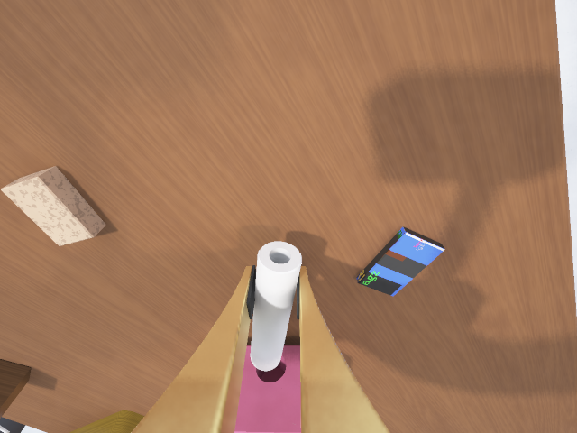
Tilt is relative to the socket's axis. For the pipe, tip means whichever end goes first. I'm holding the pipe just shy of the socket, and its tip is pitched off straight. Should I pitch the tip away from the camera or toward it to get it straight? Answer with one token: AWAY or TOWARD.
TOWARD

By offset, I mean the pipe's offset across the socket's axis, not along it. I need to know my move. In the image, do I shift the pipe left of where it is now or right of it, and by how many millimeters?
Right of it, 1.4 mm

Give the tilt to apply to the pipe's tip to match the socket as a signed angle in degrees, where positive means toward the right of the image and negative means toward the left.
+10°

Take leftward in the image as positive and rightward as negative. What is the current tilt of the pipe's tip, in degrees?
10°

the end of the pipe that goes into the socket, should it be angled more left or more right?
right

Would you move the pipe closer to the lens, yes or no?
Yes

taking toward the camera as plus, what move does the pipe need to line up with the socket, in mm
+1.4 mm

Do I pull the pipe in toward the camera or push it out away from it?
Pull it in toward the camera, 1.4 mm.
